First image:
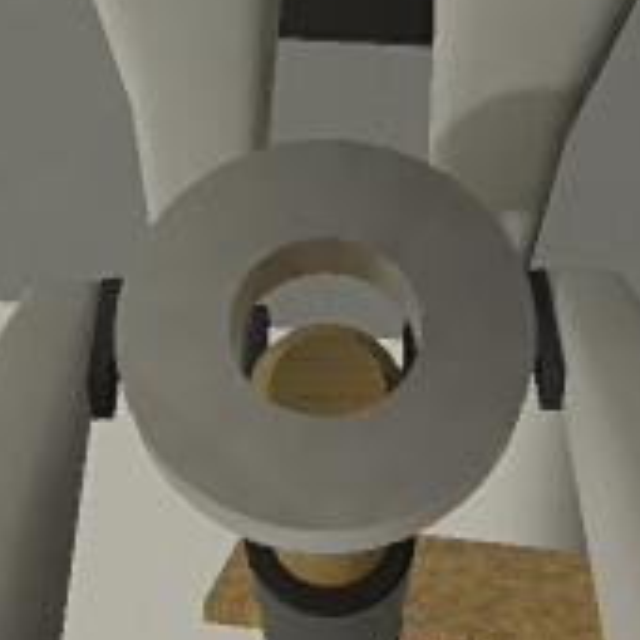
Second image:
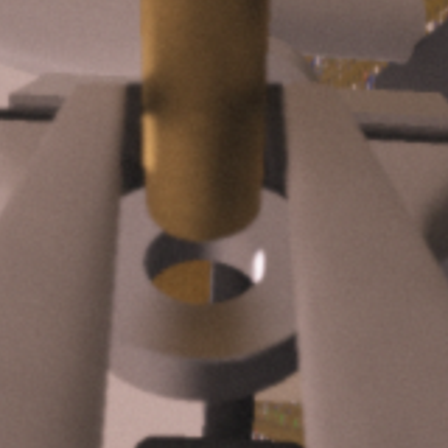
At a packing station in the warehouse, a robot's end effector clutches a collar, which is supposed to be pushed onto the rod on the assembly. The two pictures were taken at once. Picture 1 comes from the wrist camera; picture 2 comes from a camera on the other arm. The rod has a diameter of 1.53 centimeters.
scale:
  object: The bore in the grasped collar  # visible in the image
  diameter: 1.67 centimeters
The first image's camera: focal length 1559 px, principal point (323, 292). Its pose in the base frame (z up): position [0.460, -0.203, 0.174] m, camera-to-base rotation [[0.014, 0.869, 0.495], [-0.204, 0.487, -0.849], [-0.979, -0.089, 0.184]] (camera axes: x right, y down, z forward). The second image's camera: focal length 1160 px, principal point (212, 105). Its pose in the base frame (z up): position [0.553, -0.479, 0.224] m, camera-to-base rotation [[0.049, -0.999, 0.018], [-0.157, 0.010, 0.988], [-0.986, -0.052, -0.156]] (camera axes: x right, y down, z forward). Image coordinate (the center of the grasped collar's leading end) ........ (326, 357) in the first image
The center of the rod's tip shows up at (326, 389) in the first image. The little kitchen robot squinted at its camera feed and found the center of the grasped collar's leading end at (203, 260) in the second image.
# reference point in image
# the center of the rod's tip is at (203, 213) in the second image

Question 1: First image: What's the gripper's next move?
It's lined up and straight, so guide it straight on.
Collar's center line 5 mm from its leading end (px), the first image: (325, 337)
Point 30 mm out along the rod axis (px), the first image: (323, 260)
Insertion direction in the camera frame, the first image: [0.01, 0.39, 0.92]
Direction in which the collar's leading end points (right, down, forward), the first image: [0.01, 0.39, 0.92]
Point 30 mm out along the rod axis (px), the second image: (202, 364)
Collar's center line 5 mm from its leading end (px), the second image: (203, 286)
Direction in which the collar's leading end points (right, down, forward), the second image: [0.01, -0.81, -0.59]
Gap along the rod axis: 9 mm
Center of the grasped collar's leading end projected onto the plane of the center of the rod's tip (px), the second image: (203, 213)
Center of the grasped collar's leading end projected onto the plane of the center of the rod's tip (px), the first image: (326, 389)
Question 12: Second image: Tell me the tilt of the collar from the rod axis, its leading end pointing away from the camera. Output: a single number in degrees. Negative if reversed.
0
